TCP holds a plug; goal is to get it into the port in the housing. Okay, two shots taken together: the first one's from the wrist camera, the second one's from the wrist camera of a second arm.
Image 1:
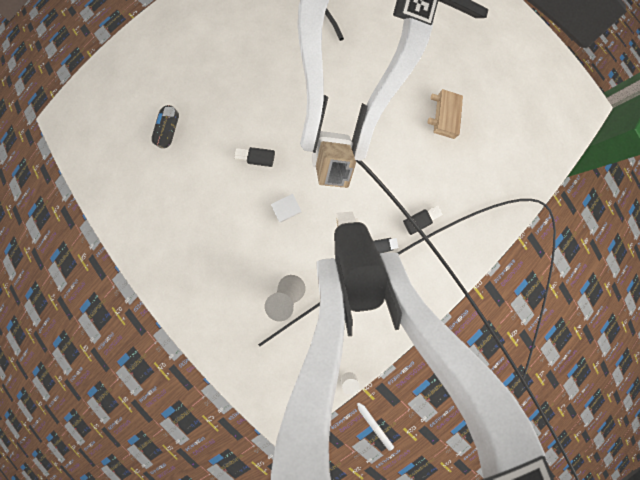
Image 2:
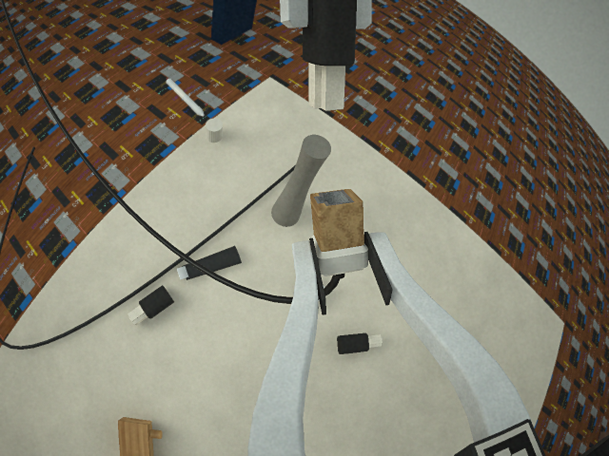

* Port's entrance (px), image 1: [337, 173]
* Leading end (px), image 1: [344, 224]
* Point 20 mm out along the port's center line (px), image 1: [343, 199]
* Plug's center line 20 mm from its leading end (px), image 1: [353, 250]
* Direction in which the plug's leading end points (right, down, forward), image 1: [-0.10, -0.51, 0.85]
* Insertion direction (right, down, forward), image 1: [-0.10, -0.71, 0.69]
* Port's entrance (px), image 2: [335, 197]
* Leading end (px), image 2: [326, 105]
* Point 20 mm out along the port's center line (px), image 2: [331, 140]
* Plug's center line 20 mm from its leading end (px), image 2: [328, 47]
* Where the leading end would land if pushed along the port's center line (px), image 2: [333, 193]
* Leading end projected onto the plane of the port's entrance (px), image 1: [334, 180]

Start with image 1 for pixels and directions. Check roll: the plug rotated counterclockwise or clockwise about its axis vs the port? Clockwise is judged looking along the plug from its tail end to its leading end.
Counterclockwise

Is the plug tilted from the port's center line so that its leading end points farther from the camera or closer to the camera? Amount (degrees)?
14° farther

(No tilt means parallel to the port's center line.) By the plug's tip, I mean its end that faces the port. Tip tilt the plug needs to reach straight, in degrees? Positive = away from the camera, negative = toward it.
-14°

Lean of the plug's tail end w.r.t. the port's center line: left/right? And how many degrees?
3° right

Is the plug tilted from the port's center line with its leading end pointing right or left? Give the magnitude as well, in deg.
3° left

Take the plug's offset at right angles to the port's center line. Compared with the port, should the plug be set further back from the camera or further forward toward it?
Further forward

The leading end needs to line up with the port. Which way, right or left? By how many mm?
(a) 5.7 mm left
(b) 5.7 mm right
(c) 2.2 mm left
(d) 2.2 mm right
d

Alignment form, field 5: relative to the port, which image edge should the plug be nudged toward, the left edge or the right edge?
Right edge
